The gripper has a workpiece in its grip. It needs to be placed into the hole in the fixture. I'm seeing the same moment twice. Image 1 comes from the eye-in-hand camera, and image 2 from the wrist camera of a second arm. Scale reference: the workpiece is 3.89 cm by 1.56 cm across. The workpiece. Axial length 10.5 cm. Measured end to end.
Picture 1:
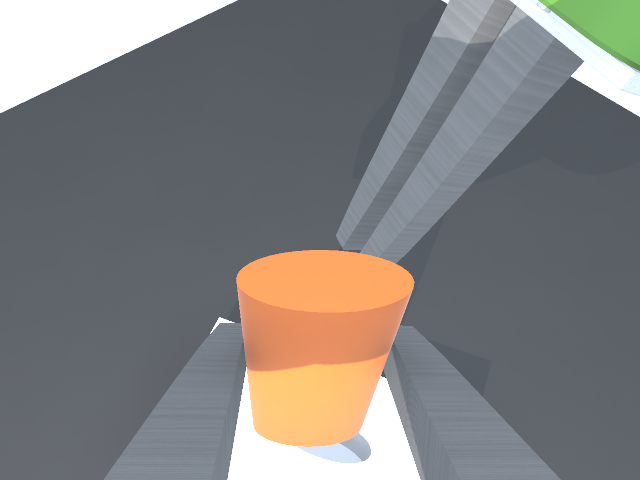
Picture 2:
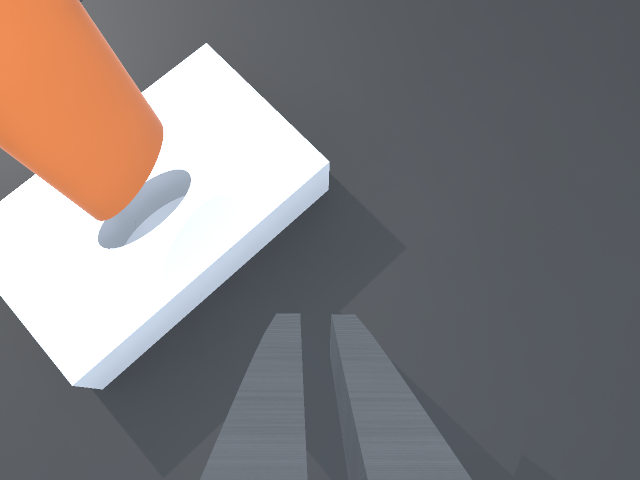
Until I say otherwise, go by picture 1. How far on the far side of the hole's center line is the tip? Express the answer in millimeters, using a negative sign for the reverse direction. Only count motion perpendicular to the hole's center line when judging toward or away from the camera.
-3.4
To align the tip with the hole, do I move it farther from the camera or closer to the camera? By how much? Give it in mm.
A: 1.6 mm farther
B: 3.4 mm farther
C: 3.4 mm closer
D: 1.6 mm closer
B
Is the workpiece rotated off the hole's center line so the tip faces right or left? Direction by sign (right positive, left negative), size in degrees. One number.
-1.7
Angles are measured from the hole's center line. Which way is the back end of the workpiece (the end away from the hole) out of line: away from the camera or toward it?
Toward it
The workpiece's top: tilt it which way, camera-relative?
Away from the camera.
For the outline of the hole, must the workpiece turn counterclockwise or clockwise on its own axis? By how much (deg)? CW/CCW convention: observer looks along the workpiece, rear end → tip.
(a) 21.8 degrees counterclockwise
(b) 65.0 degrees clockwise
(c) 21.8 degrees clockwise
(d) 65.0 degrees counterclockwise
c
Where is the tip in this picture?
(307, 424)
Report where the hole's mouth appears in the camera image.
(322, 435)
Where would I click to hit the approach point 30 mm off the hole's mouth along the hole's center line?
(324, 405)
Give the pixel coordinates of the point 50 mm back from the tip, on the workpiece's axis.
(314, 373)
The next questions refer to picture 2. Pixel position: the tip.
(127, 168)
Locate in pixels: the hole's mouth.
(145, 208)
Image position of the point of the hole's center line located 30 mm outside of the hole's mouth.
(116, 174)
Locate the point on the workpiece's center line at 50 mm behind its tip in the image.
(48, 83)
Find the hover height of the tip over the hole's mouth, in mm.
20.0 mm
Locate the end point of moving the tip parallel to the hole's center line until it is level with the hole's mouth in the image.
(145, 191)
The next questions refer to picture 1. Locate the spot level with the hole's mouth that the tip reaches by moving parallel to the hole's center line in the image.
(307, 443)
